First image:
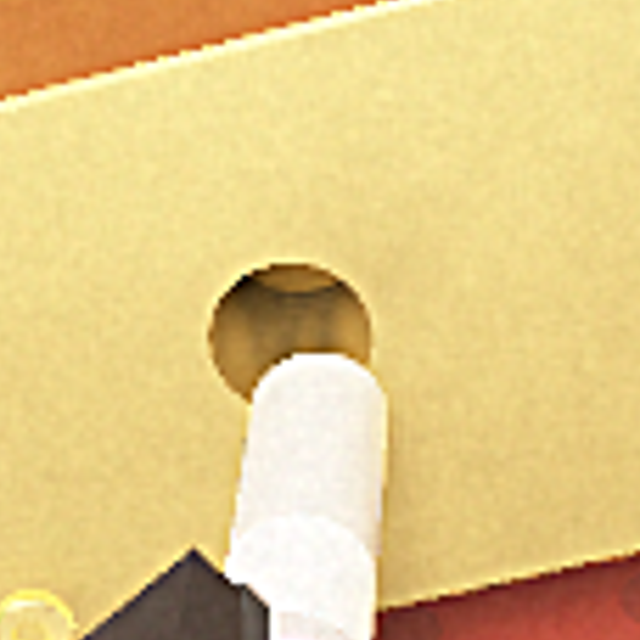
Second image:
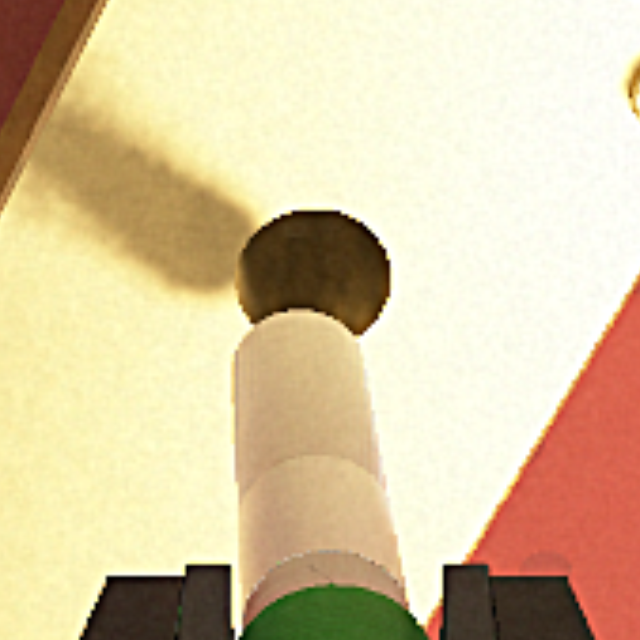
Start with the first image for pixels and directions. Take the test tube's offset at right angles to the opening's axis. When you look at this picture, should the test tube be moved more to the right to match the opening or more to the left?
left
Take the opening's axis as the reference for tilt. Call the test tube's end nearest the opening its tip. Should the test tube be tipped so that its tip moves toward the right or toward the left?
Its tip should move toward the left.
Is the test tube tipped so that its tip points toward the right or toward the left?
Its tip points toward the right.
